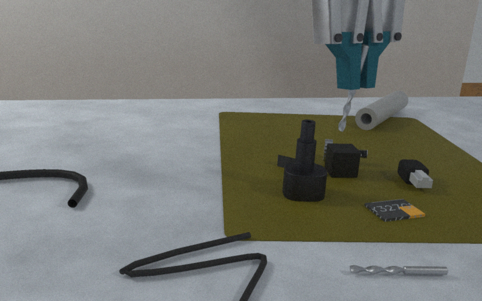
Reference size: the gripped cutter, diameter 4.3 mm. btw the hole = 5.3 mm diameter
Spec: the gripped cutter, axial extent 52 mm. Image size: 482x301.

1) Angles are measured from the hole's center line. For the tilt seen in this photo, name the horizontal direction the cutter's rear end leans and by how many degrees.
Right, 8°
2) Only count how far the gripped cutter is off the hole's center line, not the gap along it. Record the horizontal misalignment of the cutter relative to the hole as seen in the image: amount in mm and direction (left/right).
21 mm right
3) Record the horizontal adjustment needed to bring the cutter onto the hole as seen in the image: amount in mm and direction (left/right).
21 mm left
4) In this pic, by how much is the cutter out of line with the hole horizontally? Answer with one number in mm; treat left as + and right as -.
-21 mm
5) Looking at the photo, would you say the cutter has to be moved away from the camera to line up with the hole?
Yes
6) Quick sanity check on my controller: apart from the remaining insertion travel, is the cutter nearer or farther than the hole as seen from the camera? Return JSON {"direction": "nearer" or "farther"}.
{"direction": "nearer"}
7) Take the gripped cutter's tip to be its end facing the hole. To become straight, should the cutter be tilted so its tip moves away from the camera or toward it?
It should be tilted so its tip moves toward the camera.
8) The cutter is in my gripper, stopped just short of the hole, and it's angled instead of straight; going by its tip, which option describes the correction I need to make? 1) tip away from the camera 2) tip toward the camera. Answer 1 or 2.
2
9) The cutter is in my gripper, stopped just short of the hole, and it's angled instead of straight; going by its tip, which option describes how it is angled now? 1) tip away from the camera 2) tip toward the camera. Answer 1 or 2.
1
